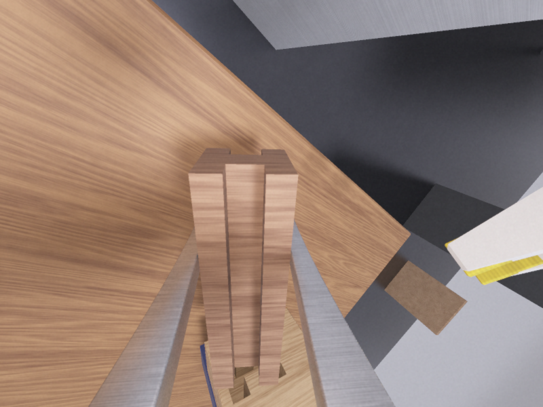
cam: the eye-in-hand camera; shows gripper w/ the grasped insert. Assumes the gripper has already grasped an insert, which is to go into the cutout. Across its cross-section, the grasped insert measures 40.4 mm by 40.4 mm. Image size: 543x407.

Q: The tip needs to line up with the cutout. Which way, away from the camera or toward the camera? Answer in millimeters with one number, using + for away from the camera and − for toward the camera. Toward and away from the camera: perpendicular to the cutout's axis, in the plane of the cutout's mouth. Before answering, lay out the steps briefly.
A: Tip at [246, 354], cutout at [249, 360]
Gap along the axis ≈ 13.8 mm
Pushed straight in, it lands at [246, 365]
Its miss has a component of 5.1 px toward the camera
Scale that way ≈ 1.43 px/mm
Offset = 5.1 / 1.43 = 3.6 mm
=> 3.6

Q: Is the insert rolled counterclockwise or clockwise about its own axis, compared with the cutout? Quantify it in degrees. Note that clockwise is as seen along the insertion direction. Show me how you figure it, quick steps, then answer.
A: Across its tip, its midline runs from [217, 356] to [275, 353]
Matched to the cutout, that would run from [219, 368] to [271, 342]
So it's rolled about 23° clockwise
=> Clockwise, 23°

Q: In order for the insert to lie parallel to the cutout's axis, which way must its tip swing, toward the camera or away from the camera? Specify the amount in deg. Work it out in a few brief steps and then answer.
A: If it were straight, the insert would be seen about 29° from end-on
It's seen about 31° from end-on
Its tail end leans 31 - 29 = 2° away from the camera, so its tip points toward the camera
=> Away, 2°

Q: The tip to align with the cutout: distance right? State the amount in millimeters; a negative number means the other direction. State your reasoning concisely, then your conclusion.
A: Tip at [246, 354], cutout at [249, 360]
Gap along the axis ≈ 13.8 mm
Pushed straight in, it lands at [246, 365]
Its miss has a component of 3.1 px left
Scale that way ≈ 1.34 px/mm
Offset = 3.1 / 1.34 = 2.3 mm
=> 2.3

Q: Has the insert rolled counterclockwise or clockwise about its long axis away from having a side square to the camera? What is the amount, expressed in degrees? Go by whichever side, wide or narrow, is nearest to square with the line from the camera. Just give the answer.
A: Clockwise, 1°

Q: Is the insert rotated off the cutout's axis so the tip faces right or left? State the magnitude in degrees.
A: Right, 1°

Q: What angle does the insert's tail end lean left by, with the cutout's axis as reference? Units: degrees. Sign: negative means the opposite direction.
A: 1

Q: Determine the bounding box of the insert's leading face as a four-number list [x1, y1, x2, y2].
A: [214, 327, 277, 388]

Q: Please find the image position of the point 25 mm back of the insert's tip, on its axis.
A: [246, 331]

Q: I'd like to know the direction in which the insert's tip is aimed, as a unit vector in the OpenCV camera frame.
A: [-0.04, 0.90, 0.44]

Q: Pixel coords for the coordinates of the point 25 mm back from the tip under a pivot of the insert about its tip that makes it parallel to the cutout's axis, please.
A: [247, 332]
